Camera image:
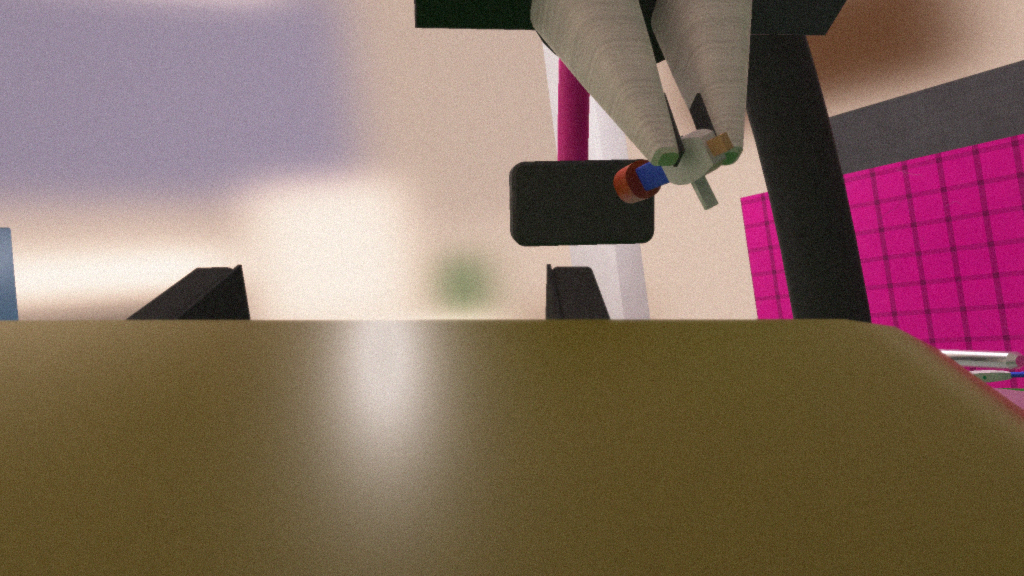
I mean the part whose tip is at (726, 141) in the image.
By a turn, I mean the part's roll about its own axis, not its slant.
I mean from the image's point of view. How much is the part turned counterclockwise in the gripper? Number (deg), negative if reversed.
26
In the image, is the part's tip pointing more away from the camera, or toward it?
Toward
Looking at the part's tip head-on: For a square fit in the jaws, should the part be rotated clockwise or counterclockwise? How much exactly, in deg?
26° clockwise
